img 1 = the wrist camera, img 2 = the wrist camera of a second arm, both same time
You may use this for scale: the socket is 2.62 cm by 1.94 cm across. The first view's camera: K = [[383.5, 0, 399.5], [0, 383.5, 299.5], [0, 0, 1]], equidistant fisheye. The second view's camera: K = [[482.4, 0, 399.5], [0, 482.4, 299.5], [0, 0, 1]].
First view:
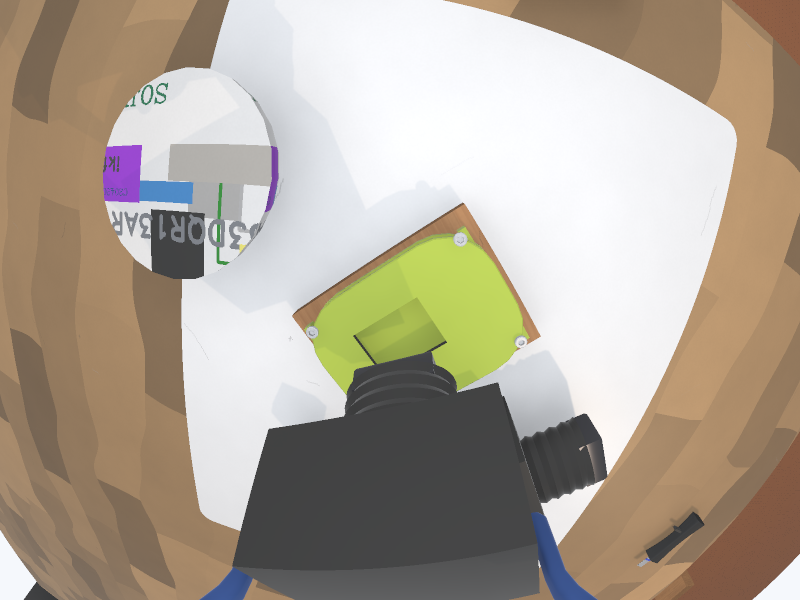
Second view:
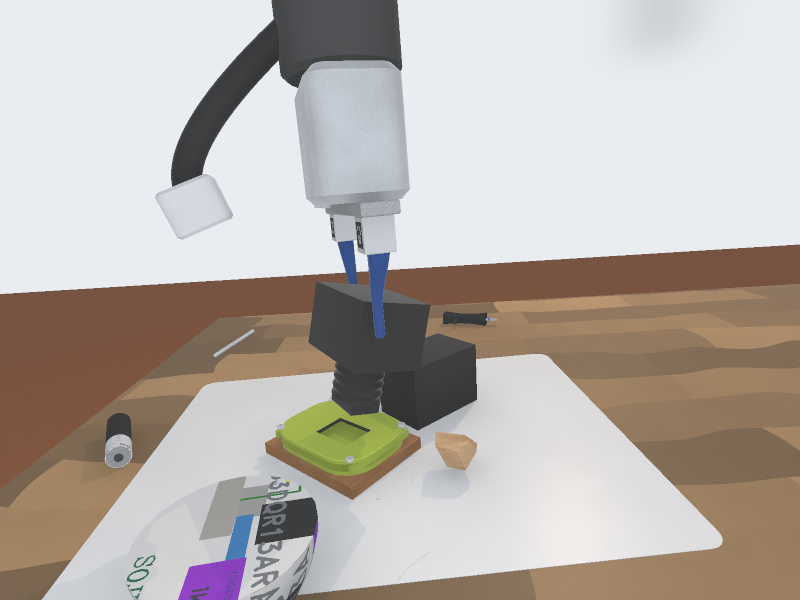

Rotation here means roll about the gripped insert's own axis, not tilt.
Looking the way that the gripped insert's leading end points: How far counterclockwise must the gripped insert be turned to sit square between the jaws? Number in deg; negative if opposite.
-17.8
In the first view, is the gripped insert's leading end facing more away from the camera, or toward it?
Away
